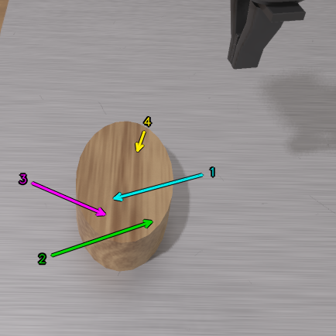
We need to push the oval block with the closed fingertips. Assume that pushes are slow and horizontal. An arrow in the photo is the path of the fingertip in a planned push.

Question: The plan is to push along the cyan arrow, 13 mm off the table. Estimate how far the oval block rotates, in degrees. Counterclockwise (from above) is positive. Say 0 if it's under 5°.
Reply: 0
